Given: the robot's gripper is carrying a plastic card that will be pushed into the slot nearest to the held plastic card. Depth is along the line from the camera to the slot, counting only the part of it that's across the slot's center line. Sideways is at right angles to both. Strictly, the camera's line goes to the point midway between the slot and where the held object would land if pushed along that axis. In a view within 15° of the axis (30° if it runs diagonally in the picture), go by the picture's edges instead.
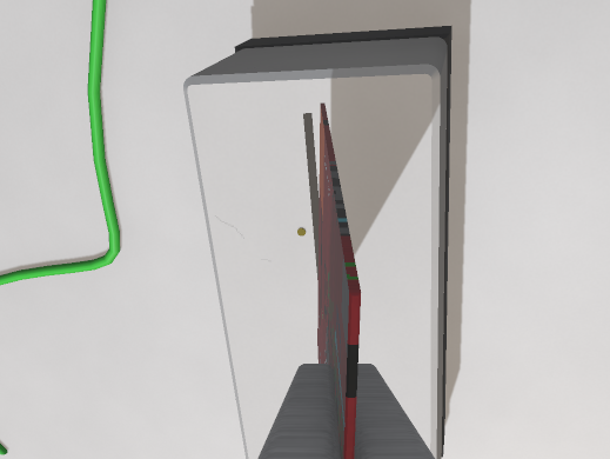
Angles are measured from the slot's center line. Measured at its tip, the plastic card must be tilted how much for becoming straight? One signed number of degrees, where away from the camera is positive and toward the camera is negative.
-9°

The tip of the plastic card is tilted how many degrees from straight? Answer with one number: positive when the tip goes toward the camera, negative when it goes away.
-9°

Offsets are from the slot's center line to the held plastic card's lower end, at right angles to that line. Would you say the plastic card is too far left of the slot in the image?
No

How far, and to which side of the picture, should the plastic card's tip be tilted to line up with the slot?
10° to the right

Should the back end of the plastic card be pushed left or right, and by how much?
Left, 10°

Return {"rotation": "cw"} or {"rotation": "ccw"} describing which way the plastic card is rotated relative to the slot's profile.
{"rotation": "cw"}

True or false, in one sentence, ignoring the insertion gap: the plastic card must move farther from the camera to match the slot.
True, it must move farther from the camera.

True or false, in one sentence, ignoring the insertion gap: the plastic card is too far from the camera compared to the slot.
False, it is not too far from the camera.

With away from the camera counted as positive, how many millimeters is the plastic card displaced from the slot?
-6 mm
